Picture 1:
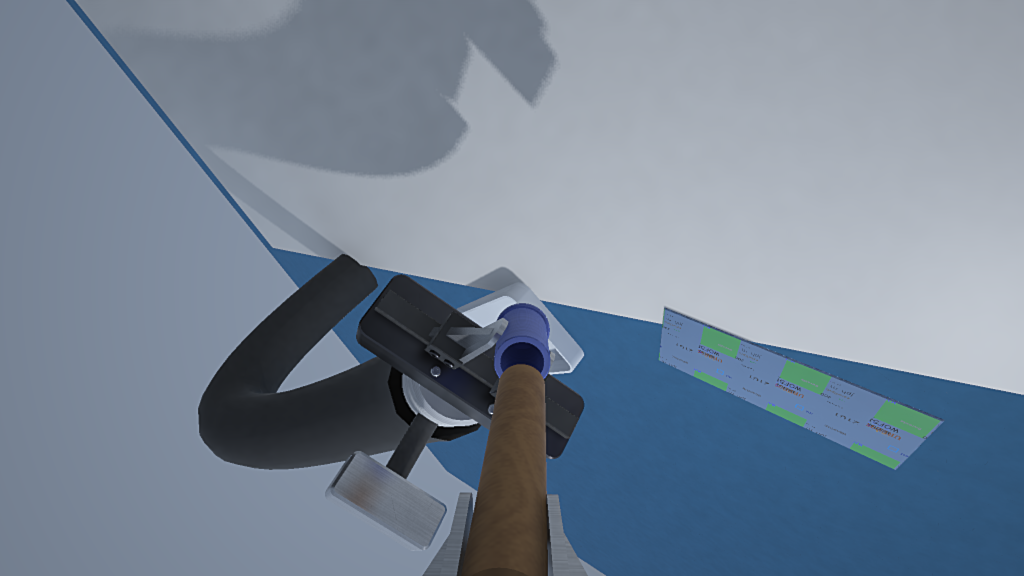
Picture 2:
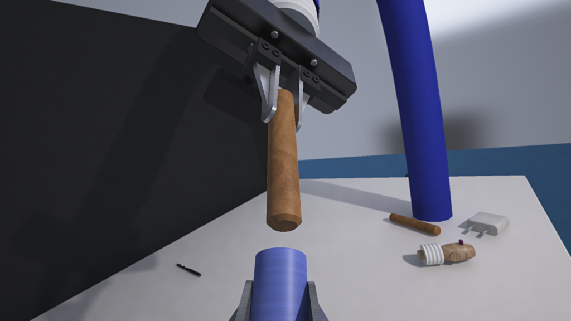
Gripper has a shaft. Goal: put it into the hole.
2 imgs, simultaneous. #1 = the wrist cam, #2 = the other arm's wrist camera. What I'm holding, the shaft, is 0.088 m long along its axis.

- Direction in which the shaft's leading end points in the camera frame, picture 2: [0.02, 0.78, -0.63]
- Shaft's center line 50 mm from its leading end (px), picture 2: (282, 141)
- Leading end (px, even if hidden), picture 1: (521, 383)
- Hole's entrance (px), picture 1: (522, 362)
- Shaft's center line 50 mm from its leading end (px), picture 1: (513, 474)
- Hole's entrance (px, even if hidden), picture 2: (280, 256)
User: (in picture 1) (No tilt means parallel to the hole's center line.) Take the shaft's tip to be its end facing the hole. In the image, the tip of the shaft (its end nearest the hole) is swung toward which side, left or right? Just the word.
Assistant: right
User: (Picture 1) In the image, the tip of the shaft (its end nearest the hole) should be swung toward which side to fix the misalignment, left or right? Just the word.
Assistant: left
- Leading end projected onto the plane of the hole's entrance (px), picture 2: (283, 255)
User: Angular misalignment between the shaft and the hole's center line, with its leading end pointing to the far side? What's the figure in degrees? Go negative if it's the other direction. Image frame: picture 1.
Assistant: 1
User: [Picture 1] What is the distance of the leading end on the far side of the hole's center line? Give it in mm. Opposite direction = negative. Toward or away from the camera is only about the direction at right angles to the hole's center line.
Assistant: 2.1
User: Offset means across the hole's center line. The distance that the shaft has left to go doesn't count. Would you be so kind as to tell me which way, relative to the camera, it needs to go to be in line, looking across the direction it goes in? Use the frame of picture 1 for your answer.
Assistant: Toward the camera
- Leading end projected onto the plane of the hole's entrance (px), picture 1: (521, 367)
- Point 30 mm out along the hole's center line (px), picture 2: (282, 194)
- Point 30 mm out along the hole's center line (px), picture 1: (522, 402)
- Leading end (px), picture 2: (284, 226)
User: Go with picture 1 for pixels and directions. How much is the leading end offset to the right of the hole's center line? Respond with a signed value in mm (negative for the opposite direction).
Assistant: -0.1
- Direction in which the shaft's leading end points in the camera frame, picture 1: [0.06, -0.24, 0.97]
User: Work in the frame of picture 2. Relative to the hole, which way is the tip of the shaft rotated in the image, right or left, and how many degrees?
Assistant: Right, 2 degrees
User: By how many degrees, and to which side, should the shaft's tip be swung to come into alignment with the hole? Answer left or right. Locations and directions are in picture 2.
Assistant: 2 degrees, left
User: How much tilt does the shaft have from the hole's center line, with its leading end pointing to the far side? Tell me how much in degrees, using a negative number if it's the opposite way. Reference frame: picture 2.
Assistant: 1
